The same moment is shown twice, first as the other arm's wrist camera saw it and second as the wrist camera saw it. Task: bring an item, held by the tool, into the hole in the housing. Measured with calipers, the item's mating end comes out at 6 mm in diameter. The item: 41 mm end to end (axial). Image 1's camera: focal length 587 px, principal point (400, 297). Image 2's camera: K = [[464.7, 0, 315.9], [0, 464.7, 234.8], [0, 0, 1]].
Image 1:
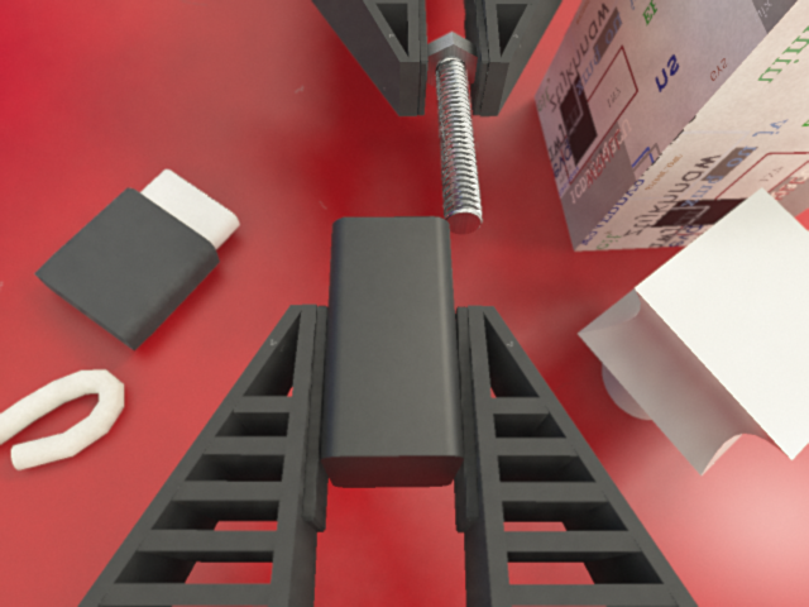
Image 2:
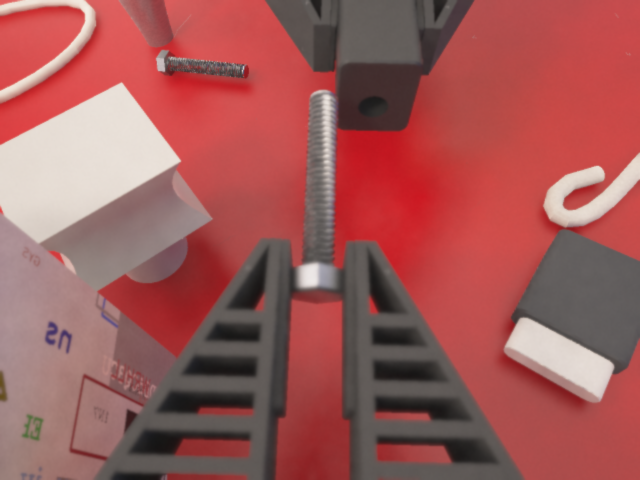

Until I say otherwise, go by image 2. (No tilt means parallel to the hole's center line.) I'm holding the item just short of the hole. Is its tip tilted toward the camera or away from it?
Toward the camera.
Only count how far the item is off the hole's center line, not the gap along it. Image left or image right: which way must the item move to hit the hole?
Image right
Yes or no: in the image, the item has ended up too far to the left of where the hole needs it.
Yes
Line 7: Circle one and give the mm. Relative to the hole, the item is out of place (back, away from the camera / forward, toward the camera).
Forward, toward the camera, 6 mm
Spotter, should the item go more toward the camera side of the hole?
No
